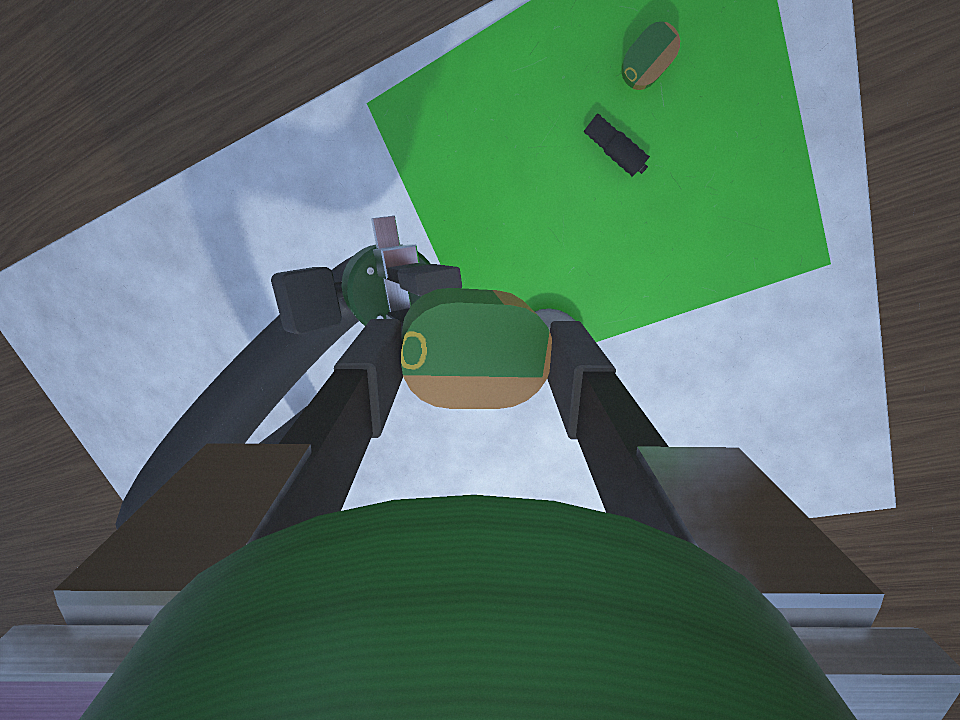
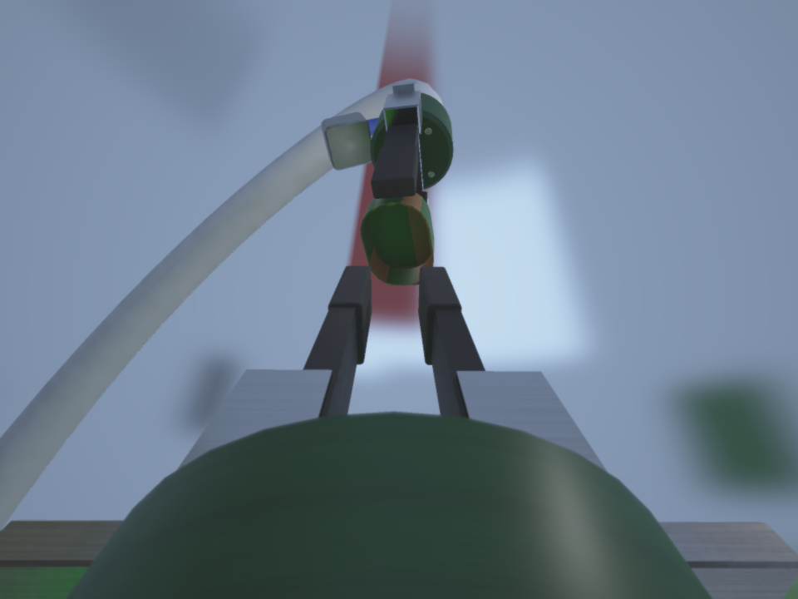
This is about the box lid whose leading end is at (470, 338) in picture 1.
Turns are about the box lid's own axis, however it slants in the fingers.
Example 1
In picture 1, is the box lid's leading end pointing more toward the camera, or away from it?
away
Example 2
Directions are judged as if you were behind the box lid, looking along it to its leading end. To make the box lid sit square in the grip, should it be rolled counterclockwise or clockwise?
counterclockwise
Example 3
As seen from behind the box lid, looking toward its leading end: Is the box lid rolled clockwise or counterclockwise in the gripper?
clockwise
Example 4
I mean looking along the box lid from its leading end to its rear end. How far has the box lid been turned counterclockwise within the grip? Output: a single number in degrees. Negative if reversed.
4
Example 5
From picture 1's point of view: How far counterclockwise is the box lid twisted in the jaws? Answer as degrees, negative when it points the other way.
-4
